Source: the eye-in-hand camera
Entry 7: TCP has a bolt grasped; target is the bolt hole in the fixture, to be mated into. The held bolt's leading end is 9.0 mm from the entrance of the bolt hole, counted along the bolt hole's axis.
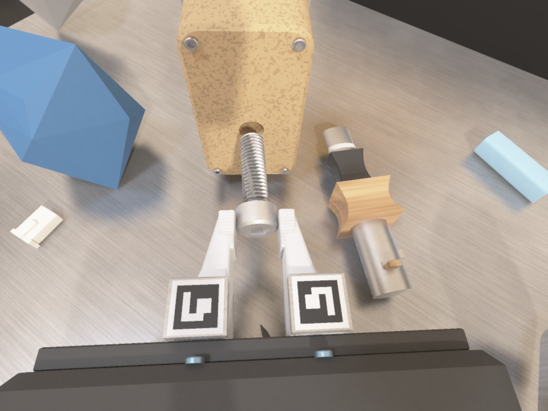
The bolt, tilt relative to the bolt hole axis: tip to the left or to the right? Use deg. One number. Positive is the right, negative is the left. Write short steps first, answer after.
Tip at (251, 139)
30 mm back along its center line: (255, 203)
If it were straight, that would be at (252, 202)
The difference has a component of 3.6 px to the right
At about 2.68 px/mm, that's 3.6 / 2.68 = 1.3 mm
Its tail end leans asin(1.3 / 30) = 2° that way, so its tip points to the left
So: -2
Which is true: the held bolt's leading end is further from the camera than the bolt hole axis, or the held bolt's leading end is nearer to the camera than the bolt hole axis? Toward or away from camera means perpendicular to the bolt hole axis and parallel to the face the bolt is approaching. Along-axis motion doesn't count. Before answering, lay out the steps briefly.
Tip at (251, 139), bolt hole at (251, 130)
Gap along the axis ≈ 9.0 mm
Pushed straight in, it lands at (251, 123)
Its miss has a component of 7.1 px nearer to the camera
Scale that way ≈ 1.59 px/mm
Offset = 7.1 / 1.59 = 4.5 mm
So: nearer
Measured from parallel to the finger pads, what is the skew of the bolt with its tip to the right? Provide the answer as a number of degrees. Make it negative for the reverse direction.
-2
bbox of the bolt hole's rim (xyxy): [238, 121, 264, 138]
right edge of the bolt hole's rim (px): (264, 130)
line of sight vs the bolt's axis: 52°
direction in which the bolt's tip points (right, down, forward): [-0.08, -0.89, 0.45]
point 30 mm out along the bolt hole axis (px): (251, 188)
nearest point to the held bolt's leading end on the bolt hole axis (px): (251, 146)
